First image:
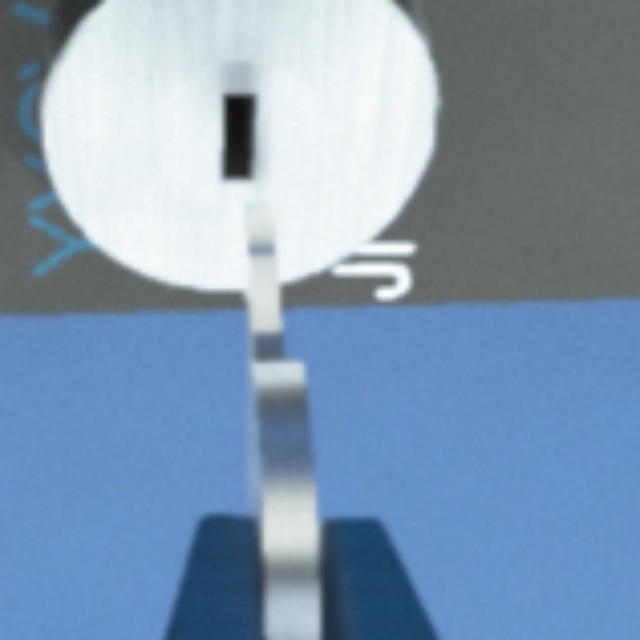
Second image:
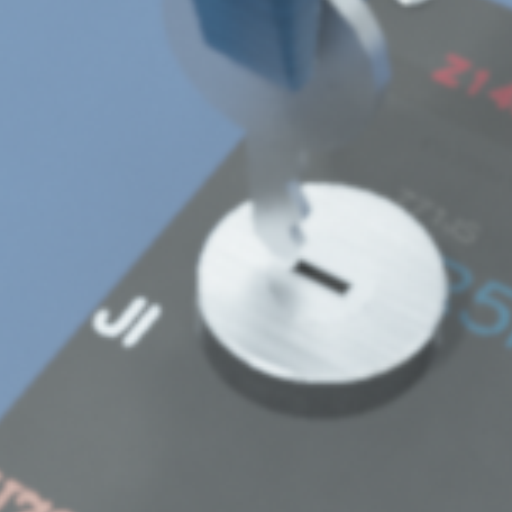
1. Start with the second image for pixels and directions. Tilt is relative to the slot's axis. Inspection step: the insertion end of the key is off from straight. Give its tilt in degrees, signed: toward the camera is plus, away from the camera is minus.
3°

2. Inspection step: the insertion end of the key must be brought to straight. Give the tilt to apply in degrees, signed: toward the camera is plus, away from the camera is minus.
-3°

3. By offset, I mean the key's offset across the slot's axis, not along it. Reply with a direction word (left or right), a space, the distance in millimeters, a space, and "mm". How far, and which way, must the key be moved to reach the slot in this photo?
right 4.7 mm

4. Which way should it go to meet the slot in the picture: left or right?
Right

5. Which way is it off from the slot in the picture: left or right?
Left

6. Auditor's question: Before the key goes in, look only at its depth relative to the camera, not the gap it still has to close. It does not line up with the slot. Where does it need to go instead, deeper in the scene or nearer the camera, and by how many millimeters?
Nearer the camera, 0.9 mm

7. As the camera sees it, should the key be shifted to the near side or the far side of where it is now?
the near side

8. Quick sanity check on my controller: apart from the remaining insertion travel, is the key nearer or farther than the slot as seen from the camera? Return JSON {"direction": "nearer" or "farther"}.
{"direction": "farther"}

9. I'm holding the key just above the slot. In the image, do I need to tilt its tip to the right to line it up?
No

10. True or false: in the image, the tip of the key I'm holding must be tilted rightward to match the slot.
False
